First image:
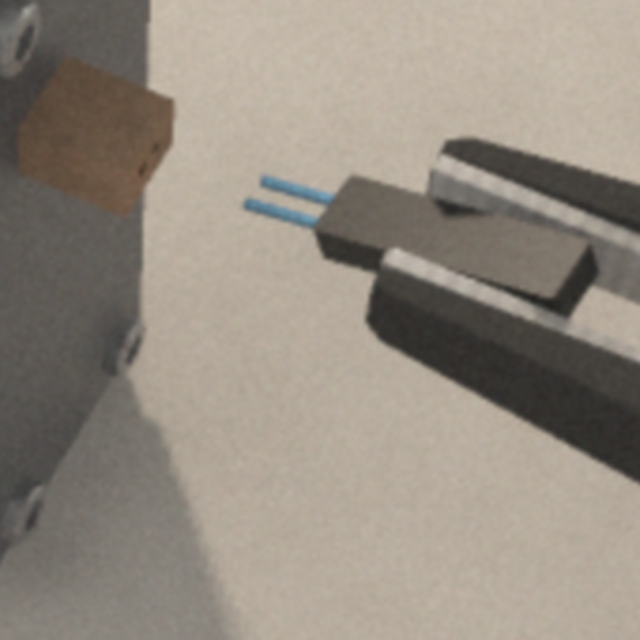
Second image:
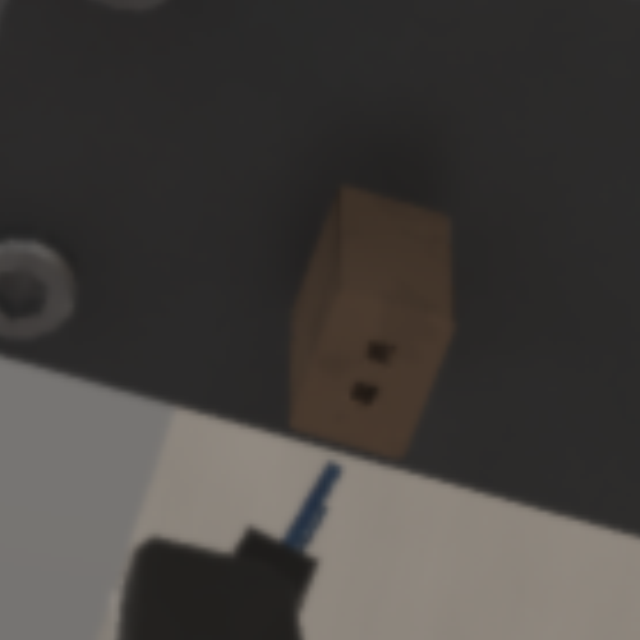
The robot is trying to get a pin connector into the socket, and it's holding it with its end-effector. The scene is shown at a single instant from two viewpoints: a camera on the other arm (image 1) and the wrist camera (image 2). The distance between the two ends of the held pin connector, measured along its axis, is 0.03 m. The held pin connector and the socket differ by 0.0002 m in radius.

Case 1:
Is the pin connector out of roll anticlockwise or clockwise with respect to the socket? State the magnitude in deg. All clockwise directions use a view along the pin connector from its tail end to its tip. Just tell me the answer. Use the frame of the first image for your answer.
anticlockwise, 1.2°
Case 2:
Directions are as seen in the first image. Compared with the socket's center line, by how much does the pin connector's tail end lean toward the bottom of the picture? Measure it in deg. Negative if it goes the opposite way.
-5.5
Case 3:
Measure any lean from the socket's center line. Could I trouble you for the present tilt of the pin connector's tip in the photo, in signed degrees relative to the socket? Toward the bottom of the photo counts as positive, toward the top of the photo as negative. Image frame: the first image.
+5.5°
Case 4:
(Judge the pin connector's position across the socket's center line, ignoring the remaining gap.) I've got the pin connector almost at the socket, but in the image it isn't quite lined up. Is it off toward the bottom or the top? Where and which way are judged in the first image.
top
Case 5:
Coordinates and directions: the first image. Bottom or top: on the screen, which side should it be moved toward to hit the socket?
bottom
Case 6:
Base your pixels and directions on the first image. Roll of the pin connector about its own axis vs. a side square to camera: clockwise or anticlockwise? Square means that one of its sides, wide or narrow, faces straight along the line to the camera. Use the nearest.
clockwise
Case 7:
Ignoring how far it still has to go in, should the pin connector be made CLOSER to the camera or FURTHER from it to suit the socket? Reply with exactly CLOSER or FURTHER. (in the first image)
FURTHER
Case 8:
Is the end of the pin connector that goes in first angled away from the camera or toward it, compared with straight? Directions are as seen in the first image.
away
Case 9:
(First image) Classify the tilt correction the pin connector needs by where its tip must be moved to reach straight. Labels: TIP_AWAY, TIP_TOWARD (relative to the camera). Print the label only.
TIP_TOWARD
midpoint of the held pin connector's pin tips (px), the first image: (254,192)
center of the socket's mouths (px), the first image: (150,158)
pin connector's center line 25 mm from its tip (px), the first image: (523,270)
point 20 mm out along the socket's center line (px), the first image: (375,252)
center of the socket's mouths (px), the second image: (371,375)
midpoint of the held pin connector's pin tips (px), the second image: (326,489)
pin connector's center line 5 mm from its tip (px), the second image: (289,552)
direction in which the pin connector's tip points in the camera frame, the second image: [0.37, -0.32, 0.87]
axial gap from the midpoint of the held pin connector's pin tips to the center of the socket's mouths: 0.009 m
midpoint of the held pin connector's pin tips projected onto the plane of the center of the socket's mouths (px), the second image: (327,372)
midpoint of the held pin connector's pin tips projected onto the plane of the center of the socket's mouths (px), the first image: (147,147)
